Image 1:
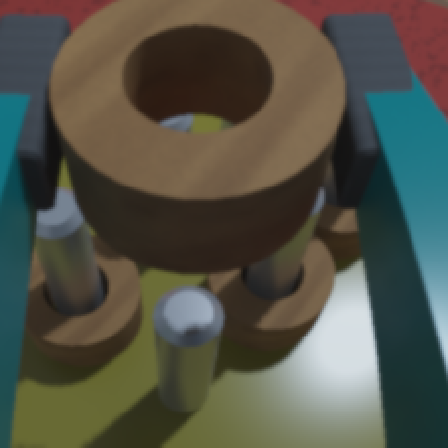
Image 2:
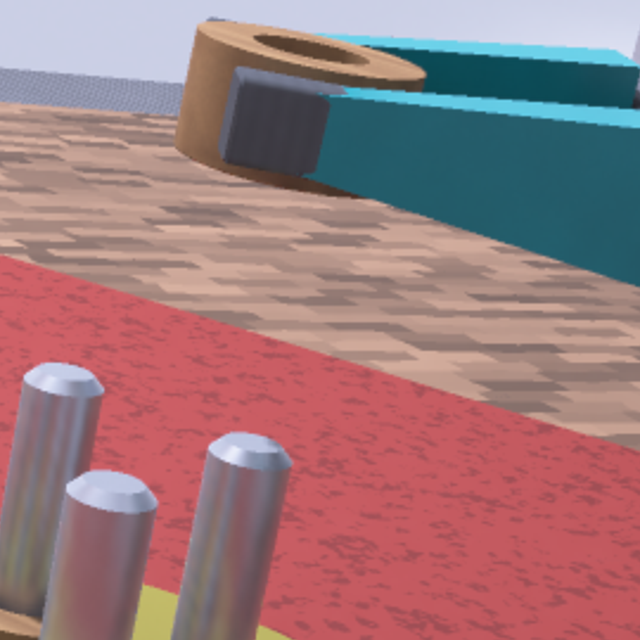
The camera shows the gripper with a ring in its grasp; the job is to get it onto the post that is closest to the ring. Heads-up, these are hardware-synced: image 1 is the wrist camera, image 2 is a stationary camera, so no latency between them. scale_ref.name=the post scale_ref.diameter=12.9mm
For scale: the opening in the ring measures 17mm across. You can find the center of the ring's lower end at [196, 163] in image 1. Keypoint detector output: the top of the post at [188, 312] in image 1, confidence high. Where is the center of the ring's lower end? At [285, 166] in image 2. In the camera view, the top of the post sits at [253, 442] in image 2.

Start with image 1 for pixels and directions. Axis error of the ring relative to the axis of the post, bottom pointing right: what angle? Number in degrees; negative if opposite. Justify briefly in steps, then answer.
Bottom at [196, 163]
10 mm back along its center line: [197, 114]
If it were straight, that would be at [198, 113]
The difference has a component of 1.0 px left
At about 8.4 px/mm, that's 1.0 / 8.4 = 0.1 mm
Its tail end leans asin(0.1 / 10) = 1° that way, so its bottom points right
Answer: 1
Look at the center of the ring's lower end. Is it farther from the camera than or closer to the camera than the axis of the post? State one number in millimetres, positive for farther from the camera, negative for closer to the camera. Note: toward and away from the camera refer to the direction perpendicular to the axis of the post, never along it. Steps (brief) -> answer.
Image 1: bottom at [196, 163], post at [188, 312]
Image 2: bottom at [285, 166], post at [253, 442]
Let g be the gap along the axis, d the offset away from image 1's camera, and s the offset to the right in image 1
s ≈ -0.1 mm
In image 1 it looks 19.5 mm out along the axis: 0.39 g + 0.92 d = 19.5
In image 2 it looks 39.8 mm out along the axis: 0.96 g - 0.03 d + 0.29 s = 39.8
Solving: g = 41.6 mm, d = 3.6 mm
Answer: 3.6
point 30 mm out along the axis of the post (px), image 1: [193, 231]
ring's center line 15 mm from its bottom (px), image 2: [308, 63]
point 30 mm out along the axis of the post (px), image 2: [292, 249]
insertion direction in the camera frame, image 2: [-0.17, 0.93, 0.33]
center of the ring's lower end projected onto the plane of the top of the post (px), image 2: [230, 439]
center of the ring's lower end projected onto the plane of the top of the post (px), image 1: [189, 295]
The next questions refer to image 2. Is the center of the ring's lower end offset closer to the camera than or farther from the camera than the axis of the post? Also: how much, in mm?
closer, 0.4 mm
